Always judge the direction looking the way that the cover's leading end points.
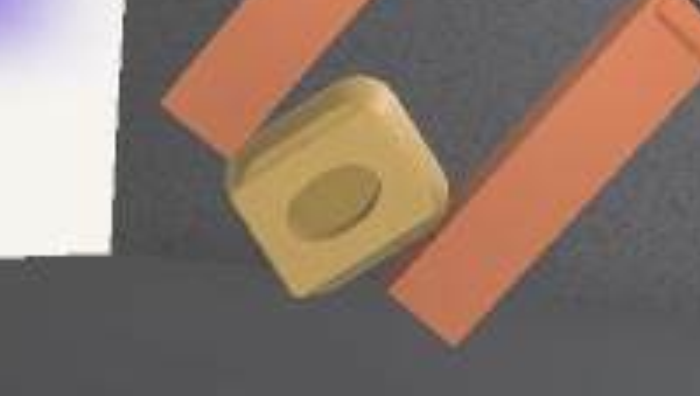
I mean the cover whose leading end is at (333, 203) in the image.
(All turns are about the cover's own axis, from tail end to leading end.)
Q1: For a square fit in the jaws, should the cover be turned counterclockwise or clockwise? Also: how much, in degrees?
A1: 17° clockwise
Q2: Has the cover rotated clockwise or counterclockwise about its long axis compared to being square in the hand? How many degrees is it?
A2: 17° counterclockwise
